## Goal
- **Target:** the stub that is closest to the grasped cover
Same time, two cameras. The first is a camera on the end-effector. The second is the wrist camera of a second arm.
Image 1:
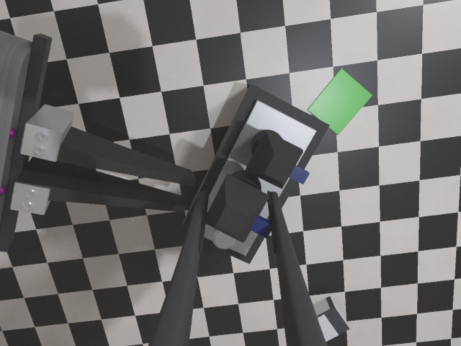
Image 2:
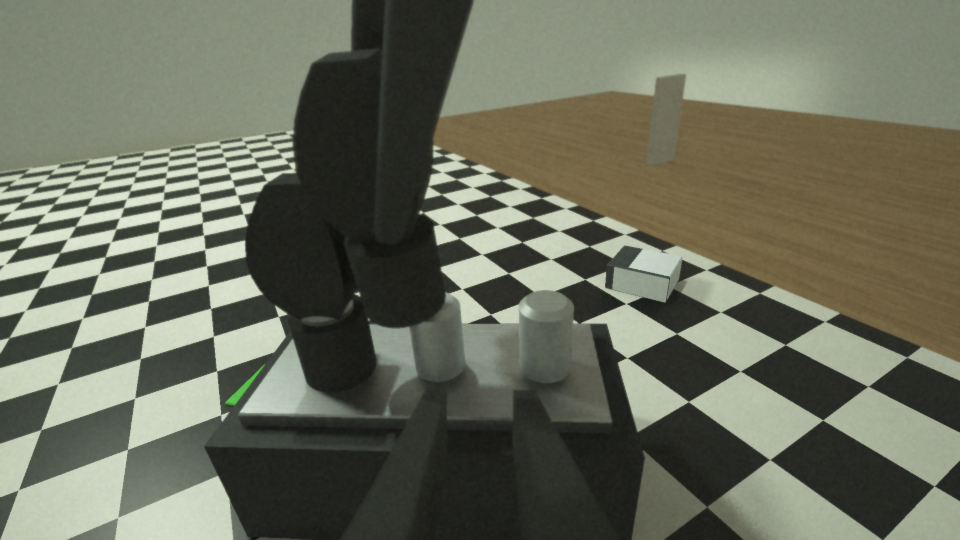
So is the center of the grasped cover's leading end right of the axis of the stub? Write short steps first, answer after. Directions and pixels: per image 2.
Leading end at (405, 301), stub at (432, 301)
Gap along the axis ≈ 3.6 mm
Pushed straight on, it lands at (407, 311)
Its miss has a component of 26.8 px left
Scale that way ≈ 3.36 px/mm
Offset = 26.8 / 3.36 = 8.0 mm
Answer: no

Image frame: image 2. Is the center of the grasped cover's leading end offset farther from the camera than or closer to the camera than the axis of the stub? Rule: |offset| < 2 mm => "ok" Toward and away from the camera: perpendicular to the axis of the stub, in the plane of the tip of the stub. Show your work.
Image 2: leading end at (405, 301), stub at (432, 301)
Image 1: leading end at (243, 187), stub at (246, 198)
Let g be the gap along the axis, d the offset away from image 2's camera, and s the offset to the right in image 2
s ≈ -8.0 mm
In image 2 it looks 0.9 mm out along the axis: 0.85 g + 0.52 d + 0.02 s = 0.9
In image 1 it looks -1.6 mm across the axis (right is positive): 0.96 d - 0.27 s = -1.6
Solving: g = 3.6 mm, d = -3.9 mm
Answer: closer

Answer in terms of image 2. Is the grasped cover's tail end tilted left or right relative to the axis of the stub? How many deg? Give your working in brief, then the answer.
Leading end at (405, 301)
50 mm back along its center line: (365, 132)
If it were straight, that would be at (378, 125)
The difference has a component of 12.8 px left
At about 4.32 px/mm, that's 12.8 / 4.32 = 3.0 mm
Its tail end leans asin(3.0 / 50) = 3° that way, so its leading end points right
Answer: left, 3°

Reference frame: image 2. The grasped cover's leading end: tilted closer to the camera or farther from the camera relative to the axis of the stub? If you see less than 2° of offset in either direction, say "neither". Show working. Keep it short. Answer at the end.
Leading end at (405, 301)
50 mm back along its center line: (365, 132)
If it were straight, that would be at (378, 125)
The difference has a component of 4.3 px closer to the camera
At about 0.8 px/mm, that's 4.3 / 0.8 = 5.4 mm
Its tail end leans asin(5.4 / 50) = 6° that way, so its leading end points farther from the camera
Answer: farther
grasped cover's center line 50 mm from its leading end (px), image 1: (235, 210)
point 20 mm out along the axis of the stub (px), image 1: (247, 209)
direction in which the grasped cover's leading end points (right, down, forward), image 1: [0.10, -0.20, 0.97]
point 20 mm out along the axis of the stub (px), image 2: (425, 241)
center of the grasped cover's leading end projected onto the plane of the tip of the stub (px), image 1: (243, 186)

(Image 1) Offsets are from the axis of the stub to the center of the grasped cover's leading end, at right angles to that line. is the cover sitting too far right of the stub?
no

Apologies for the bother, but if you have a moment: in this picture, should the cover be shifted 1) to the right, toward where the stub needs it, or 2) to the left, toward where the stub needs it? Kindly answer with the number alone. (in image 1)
1

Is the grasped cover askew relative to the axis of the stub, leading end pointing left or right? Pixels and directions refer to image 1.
right
